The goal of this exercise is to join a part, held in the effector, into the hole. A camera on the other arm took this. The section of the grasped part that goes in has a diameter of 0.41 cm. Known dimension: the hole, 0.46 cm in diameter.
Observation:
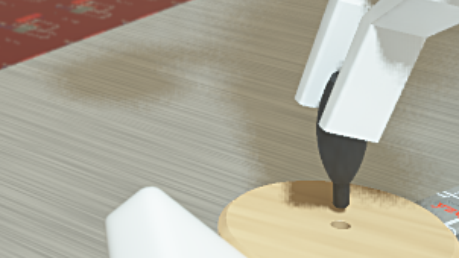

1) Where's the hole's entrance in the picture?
(340, 224)
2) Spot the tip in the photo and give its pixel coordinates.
(341, 203)
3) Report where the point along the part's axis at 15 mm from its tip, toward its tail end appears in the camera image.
(341, 158)
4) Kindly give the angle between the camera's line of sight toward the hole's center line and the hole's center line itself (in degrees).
63.5
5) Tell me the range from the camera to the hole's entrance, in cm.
28.2 cm
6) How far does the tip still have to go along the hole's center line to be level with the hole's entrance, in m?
0.0025 m
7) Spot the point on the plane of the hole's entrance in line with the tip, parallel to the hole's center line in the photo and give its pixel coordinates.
(339, 212)
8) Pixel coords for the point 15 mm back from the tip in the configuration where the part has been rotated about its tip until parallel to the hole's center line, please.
(348, 147)
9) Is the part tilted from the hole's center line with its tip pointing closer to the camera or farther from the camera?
farther
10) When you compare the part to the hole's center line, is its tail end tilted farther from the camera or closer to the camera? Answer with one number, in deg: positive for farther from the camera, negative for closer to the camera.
-19.1
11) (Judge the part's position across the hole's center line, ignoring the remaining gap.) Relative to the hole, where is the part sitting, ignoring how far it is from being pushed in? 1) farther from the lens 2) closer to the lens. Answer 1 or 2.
1
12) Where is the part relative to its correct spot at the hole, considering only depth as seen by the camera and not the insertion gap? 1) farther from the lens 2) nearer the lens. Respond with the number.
1
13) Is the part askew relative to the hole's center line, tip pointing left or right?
right
